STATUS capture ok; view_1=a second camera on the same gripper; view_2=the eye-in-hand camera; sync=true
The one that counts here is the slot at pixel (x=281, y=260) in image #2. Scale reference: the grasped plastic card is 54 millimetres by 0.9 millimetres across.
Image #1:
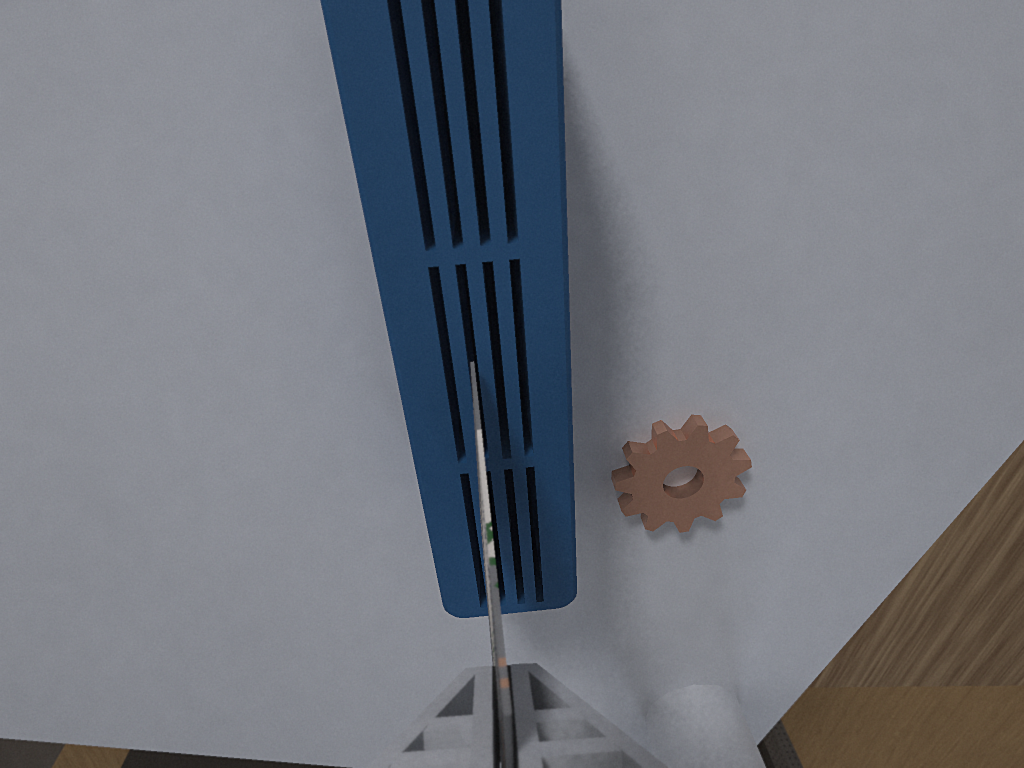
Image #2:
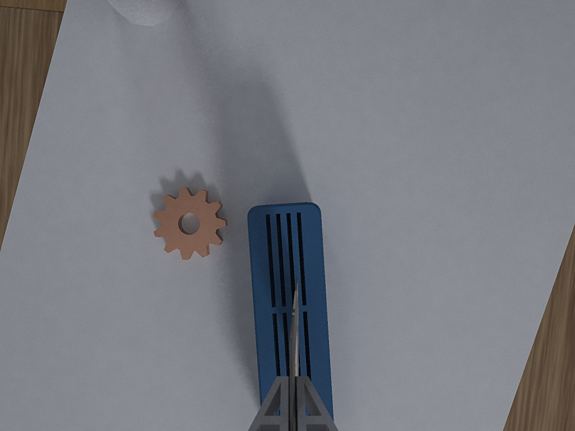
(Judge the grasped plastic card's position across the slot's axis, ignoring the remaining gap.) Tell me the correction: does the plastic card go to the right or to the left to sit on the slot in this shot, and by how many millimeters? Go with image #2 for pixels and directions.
To the left, 10.6 millimeters
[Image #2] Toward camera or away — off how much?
35.9 mm away from the camera.
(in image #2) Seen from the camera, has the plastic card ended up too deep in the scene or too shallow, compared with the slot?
Too deep
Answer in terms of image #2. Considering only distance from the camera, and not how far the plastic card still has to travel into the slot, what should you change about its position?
Move it closer to the camera
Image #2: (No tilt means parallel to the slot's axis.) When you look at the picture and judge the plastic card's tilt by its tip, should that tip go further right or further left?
The tip should go further left.
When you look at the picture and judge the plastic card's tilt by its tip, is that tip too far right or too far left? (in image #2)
The tip is too far right.
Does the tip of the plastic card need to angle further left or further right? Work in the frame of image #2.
Further left
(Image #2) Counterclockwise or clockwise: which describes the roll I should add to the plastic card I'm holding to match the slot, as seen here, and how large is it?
Counterclockwise, 3°.
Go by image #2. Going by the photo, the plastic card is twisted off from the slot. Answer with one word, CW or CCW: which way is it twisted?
CW
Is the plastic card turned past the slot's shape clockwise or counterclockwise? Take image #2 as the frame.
clockwise
